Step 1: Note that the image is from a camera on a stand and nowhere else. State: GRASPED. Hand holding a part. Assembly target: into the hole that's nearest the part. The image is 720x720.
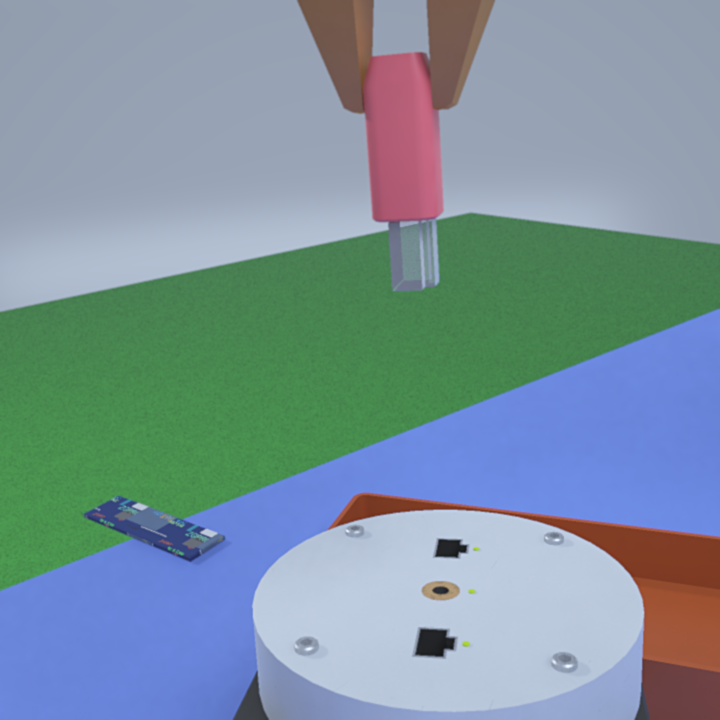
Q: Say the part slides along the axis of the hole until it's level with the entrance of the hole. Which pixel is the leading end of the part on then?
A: (424, 642)
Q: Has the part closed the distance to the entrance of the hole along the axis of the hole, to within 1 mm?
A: No
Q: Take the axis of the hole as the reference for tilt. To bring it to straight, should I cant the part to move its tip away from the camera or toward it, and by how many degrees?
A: Tip toward the camera, 3°
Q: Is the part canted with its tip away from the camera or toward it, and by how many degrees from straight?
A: Tip away from the camera, 3°
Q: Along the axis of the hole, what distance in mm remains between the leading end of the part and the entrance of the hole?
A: 89.0 mm
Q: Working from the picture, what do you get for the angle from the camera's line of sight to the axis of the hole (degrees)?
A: 57°
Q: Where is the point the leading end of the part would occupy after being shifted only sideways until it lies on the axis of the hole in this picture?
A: (421, 285)
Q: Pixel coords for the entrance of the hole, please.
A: (431, 642)
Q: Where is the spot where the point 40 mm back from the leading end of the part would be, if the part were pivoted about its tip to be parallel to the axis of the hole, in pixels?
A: (406, 96)
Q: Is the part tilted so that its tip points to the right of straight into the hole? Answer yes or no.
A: yes
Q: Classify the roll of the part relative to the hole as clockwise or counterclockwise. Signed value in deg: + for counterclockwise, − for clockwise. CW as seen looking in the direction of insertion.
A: -4
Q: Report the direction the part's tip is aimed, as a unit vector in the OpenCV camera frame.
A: [0.08, 0.96, 0.28]
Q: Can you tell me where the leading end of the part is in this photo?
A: (412, 285)
